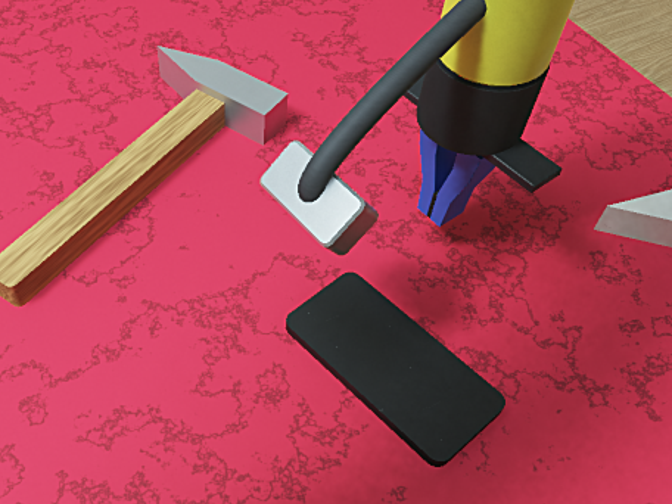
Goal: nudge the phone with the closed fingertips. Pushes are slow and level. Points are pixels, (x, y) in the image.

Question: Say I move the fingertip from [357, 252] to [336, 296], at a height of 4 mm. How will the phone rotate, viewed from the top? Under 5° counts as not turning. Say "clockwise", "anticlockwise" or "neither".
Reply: anticlockwise
